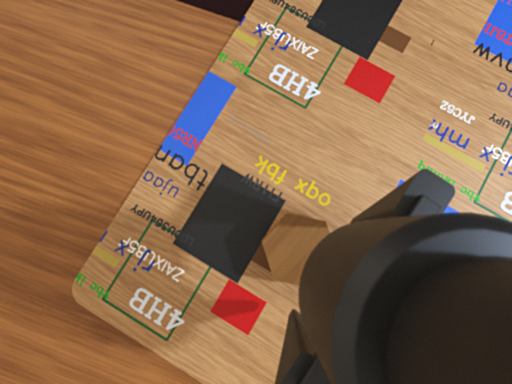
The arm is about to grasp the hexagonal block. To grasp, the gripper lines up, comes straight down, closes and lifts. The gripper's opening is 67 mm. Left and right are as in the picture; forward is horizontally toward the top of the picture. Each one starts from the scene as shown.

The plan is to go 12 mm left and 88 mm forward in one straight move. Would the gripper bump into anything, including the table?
Yes

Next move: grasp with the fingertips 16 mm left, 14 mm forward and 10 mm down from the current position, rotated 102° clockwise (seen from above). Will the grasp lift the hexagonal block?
Yes.

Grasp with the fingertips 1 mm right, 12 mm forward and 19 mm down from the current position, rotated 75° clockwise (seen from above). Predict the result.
A finger hits the hexagonal block on the way in.

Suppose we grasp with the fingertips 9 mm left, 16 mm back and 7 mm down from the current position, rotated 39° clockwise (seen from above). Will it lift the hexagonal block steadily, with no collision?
No.

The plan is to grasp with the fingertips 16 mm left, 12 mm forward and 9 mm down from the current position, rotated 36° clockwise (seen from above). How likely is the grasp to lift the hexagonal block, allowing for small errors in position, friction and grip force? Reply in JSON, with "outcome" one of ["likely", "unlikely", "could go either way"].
{"outcome": "likely"}

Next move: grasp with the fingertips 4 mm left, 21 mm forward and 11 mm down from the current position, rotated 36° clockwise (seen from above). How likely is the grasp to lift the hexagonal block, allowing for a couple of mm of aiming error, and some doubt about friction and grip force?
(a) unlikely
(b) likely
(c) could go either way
a

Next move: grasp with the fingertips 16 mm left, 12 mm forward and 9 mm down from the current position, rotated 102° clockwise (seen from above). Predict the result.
It's held firmly, and lifts cleanly.

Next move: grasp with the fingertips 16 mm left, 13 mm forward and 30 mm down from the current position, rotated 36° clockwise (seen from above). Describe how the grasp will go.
A finger hits the table on the way in.

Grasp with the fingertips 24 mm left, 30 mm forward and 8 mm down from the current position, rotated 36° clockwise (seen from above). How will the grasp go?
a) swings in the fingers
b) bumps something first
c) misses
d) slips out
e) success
d

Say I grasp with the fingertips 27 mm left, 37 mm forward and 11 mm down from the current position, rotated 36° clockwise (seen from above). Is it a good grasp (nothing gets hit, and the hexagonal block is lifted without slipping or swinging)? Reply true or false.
false

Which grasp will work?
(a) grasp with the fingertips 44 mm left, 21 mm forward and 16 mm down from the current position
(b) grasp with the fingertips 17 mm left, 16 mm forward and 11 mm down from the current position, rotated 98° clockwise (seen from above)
(b)
